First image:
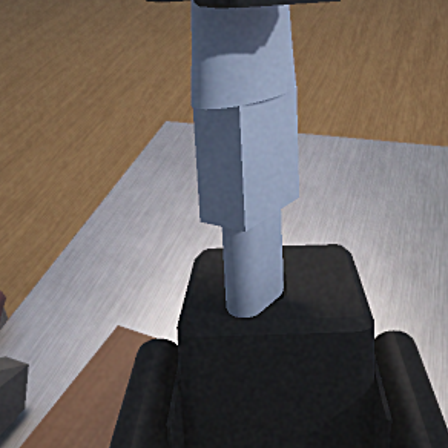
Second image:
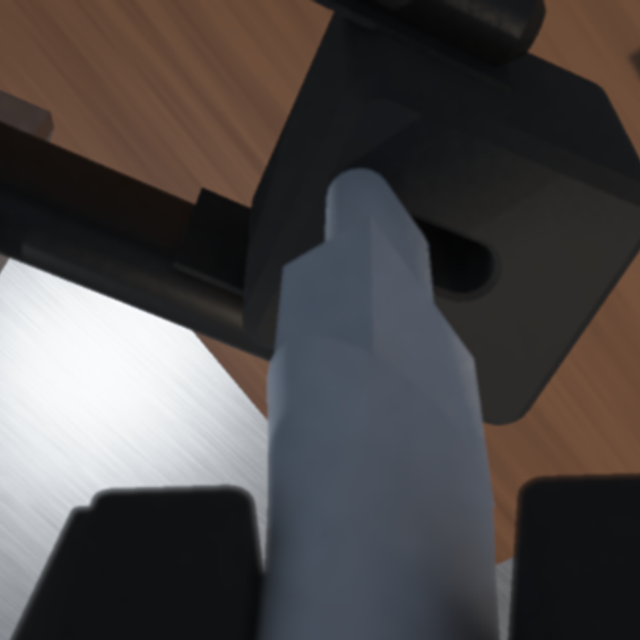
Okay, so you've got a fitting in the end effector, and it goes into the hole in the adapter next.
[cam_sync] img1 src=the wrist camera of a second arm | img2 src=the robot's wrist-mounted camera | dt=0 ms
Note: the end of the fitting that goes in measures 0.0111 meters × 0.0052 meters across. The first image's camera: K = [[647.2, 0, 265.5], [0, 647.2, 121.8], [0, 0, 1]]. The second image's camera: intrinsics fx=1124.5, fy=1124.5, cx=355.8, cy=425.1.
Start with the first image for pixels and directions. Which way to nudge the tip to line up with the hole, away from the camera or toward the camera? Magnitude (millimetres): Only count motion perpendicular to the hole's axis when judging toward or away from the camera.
away, 6.0 mm

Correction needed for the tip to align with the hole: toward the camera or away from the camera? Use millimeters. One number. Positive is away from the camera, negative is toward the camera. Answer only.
+6.0

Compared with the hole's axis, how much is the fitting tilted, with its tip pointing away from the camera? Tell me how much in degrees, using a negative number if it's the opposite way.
+2

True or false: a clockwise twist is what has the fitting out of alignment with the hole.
True

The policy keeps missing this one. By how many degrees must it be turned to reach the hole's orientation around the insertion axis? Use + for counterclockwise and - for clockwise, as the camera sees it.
32°

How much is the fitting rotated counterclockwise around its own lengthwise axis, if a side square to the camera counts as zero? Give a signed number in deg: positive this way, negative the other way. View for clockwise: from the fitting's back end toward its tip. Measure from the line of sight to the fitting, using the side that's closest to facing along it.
-34

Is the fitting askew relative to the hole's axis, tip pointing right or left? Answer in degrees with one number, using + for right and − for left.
0
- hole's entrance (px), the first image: (265, 284)
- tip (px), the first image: (255, 300)
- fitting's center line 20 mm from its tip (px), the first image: (250, 170)
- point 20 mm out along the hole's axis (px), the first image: (261, 160)
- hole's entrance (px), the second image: (434, 258)
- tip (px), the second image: (378, 222)
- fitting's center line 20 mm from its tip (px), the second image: (382, 358)
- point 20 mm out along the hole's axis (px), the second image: (458, 401)
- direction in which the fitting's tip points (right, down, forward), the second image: [0.00, -0.62, 0.79]
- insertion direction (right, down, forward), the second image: [-0.03, -0.63, 0.77]
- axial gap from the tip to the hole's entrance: 0.3 mm
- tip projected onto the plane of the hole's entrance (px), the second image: (378, 220)
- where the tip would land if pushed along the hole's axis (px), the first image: (255, 302)
